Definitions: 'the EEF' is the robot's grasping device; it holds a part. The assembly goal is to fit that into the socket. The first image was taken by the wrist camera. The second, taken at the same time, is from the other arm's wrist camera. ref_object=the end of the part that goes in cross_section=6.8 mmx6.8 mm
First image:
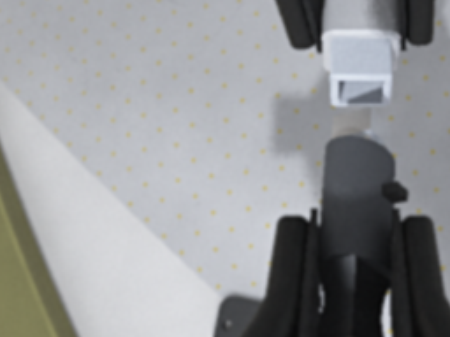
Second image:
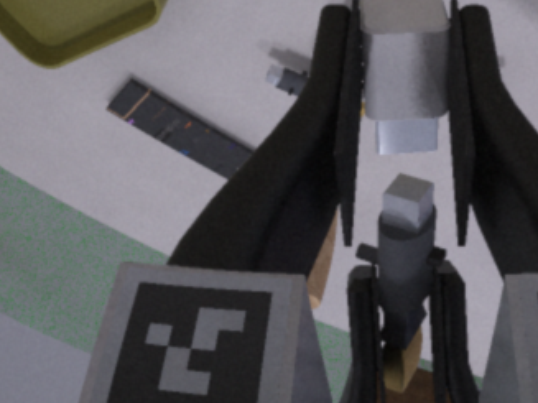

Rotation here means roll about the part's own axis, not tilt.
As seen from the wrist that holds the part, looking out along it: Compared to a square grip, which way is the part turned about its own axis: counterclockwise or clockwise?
counterclockwise

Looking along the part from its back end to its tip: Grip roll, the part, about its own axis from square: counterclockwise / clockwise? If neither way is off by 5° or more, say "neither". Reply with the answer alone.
counterclockwise

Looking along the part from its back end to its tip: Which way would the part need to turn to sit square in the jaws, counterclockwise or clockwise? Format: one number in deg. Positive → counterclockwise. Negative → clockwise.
-29

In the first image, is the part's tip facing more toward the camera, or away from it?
away
